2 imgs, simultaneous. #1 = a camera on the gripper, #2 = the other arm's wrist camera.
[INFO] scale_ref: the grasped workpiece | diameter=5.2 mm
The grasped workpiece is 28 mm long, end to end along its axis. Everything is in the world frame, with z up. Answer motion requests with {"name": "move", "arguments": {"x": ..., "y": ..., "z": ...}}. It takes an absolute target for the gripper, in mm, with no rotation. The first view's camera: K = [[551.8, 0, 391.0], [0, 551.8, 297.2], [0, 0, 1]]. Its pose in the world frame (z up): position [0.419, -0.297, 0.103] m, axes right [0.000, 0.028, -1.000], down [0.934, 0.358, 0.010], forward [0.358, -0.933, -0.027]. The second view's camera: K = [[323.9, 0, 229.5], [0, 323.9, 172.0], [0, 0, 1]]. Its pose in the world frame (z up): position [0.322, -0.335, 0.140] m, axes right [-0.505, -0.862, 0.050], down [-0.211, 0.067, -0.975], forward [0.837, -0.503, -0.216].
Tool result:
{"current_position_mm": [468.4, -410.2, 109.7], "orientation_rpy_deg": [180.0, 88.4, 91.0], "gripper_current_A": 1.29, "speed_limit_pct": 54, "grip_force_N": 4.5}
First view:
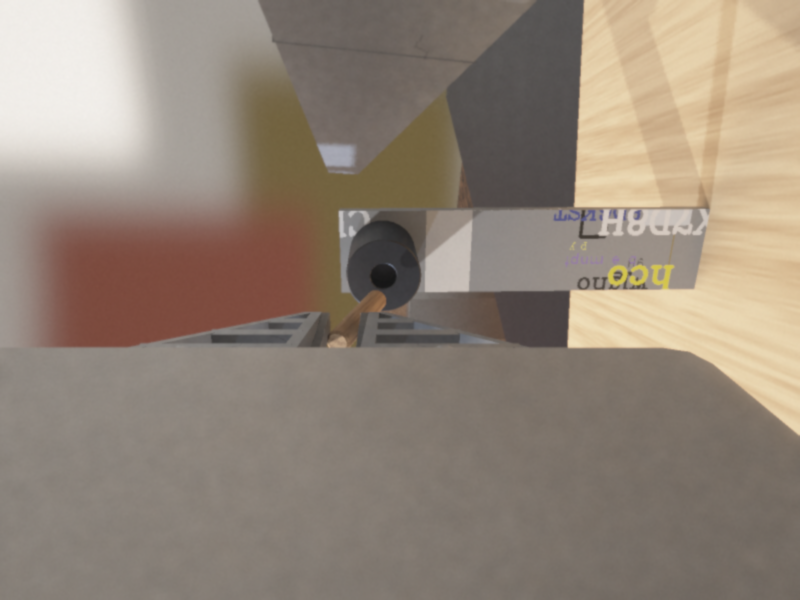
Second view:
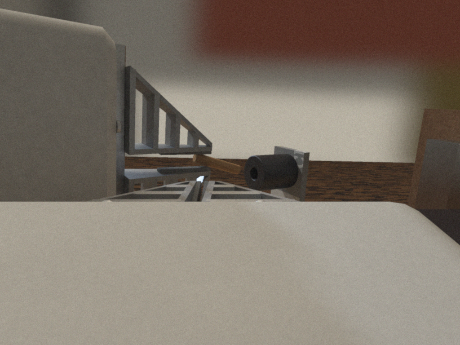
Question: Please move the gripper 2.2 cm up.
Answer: {"name": "move", "arguments": {"x": 468.4, "y": -410.2, "z": 131.7}}
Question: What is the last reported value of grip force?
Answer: 4.5 N
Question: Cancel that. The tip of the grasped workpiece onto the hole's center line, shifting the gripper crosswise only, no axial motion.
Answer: {"name": "move", "arguments": {"x": 464.9, "y": -410.3, "z": 107.8}}
